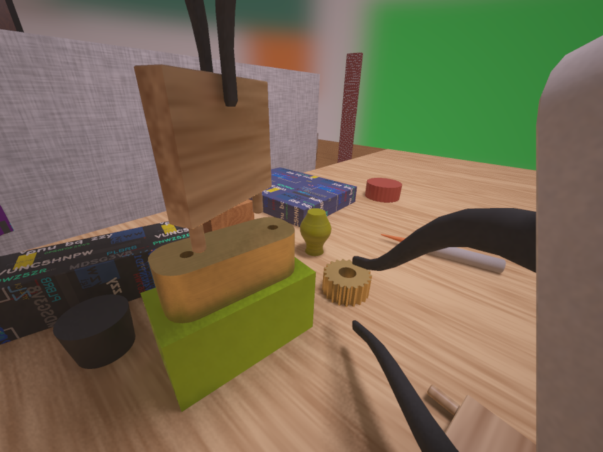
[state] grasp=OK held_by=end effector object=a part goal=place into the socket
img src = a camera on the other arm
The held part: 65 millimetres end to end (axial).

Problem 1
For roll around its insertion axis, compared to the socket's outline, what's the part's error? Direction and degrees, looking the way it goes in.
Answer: Counterclockwise 28°
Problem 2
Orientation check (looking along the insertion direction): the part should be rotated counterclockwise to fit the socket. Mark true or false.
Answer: False
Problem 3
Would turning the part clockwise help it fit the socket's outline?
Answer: Yes.
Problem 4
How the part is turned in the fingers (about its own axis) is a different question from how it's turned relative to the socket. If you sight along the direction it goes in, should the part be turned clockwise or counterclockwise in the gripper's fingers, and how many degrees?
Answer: Clockwise, 28 degrees
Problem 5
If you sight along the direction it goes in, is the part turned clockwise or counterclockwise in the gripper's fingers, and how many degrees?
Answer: Counterclockwise, 28 degrees
